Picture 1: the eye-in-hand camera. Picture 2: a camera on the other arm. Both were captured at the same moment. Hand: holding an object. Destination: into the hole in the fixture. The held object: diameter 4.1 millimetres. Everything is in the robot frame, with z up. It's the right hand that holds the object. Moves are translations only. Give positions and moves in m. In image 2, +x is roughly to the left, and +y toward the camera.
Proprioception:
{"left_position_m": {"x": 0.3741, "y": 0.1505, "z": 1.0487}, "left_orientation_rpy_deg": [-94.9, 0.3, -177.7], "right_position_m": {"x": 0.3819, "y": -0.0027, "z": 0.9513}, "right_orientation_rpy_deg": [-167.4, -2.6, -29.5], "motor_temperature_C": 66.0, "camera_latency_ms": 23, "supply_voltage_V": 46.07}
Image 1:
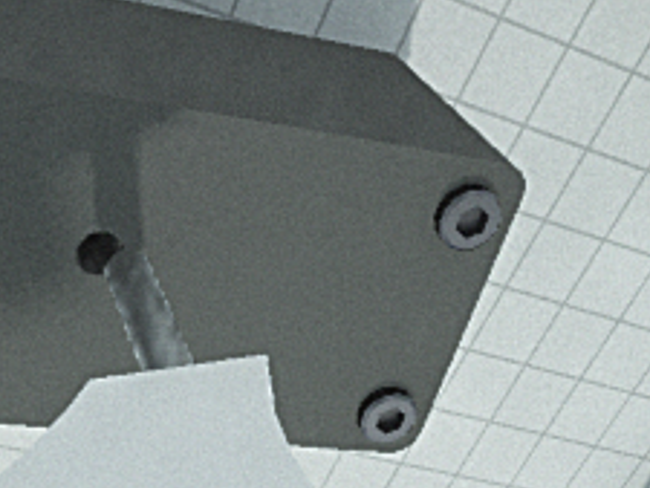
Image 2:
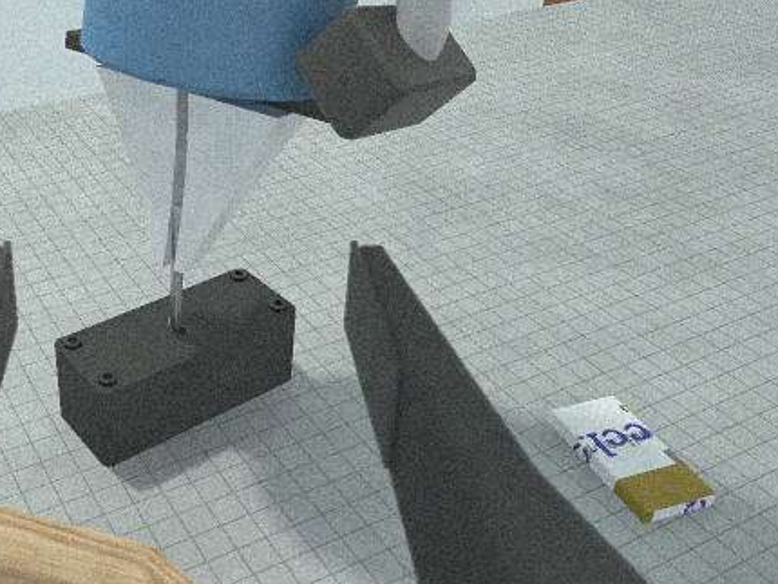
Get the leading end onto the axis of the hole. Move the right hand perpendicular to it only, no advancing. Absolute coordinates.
{"x": 0.3802, "y": -0.0040, "z": 0.9513}
